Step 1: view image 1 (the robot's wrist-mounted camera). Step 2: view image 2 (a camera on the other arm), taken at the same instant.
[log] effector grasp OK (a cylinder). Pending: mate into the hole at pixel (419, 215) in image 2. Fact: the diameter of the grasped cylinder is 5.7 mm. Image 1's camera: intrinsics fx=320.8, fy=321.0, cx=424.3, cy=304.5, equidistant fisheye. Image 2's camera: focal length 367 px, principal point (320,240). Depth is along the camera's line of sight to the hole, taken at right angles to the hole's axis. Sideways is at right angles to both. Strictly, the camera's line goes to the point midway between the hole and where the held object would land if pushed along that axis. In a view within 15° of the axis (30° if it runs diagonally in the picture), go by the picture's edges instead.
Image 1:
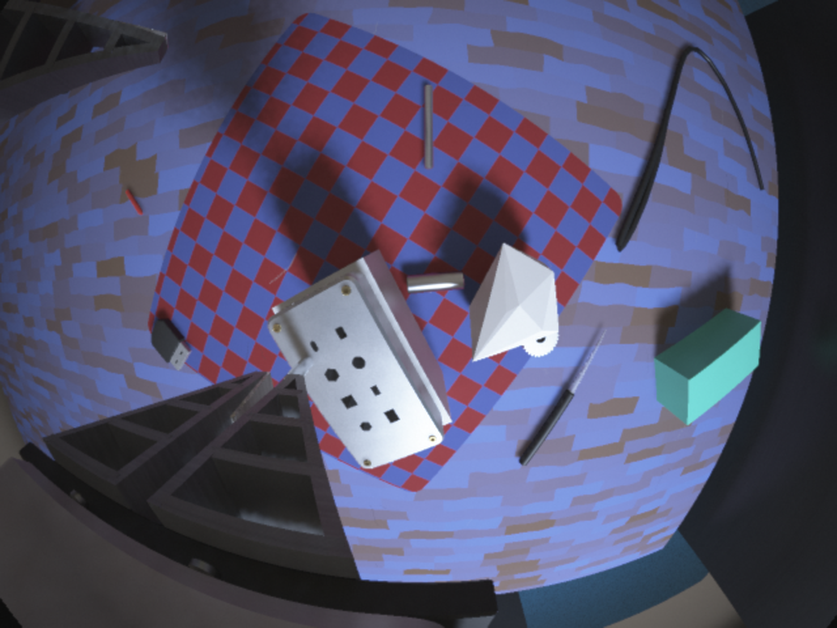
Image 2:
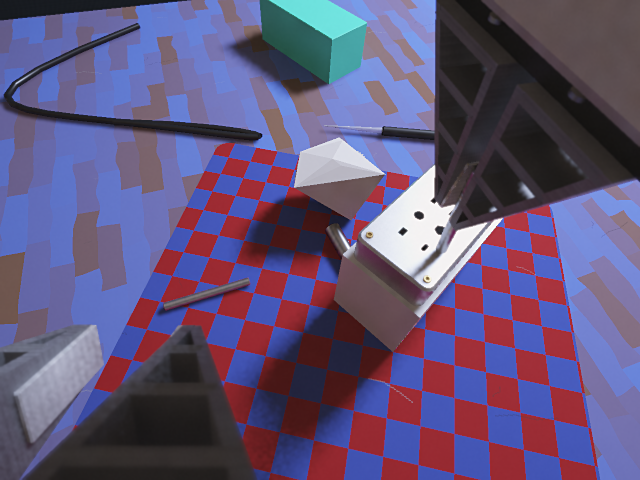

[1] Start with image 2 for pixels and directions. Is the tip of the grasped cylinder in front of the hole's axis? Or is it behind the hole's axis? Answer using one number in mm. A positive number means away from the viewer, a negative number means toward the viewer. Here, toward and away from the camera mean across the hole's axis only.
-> -14
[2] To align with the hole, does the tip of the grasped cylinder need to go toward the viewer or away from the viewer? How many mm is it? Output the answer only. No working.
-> away, 14 mm
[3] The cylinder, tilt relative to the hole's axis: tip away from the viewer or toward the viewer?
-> away
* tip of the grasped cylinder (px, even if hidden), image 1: (307,361)
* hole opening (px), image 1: (358,362)
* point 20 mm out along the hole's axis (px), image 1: (349,384)
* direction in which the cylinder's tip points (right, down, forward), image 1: [-0.05, -0.15, 0.99]
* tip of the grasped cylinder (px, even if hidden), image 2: (441,249)
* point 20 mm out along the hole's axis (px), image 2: (430,191)
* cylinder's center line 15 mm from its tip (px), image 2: (448,233)
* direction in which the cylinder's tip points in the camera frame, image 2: [0.03, 0.53, 0.85]
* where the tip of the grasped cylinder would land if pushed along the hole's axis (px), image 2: (440,249)
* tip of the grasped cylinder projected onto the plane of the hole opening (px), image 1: (307,361)
